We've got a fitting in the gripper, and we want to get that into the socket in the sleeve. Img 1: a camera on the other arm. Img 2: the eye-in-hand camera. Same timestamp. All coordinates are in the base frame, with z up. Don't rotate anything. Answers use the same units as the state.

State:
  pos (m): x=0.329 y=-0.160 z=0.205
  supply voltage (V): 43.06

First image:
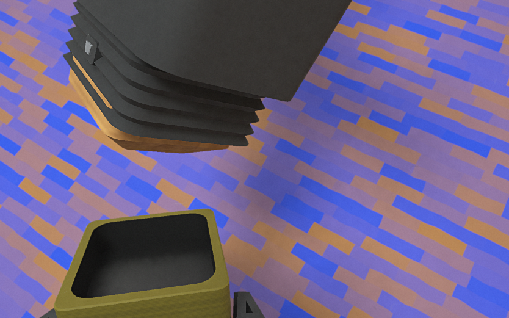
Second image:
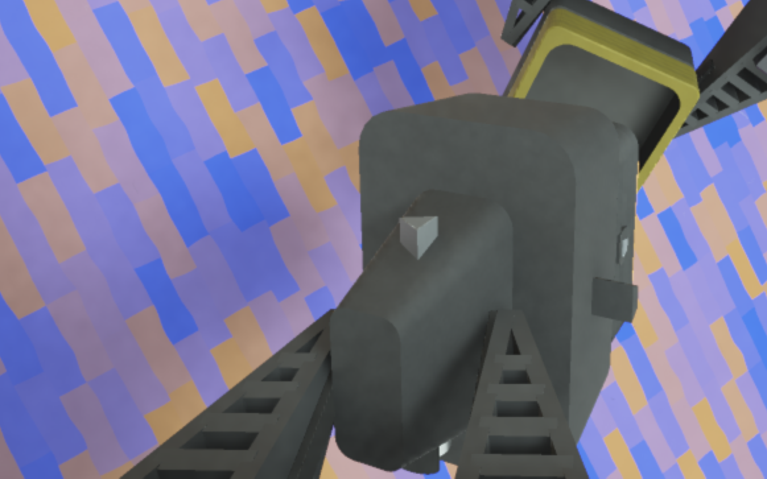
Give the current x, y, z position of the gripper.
x=0.329 y=-0.160 z=0.205
